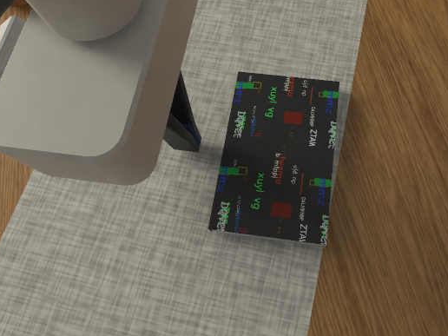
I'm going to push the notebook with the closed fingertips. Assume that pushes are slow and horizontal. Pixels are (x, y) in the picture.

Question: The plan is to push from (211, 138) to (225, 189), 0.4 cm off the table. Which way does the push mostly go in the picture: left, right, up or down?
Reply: down

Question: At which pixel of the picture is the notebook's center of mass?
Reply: (278, 152)

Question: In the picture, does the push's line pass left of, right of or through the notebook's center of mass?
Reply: Left of it

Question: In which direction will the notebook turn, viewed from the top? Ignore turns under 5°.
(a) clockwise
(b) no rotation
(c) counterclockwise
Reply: c
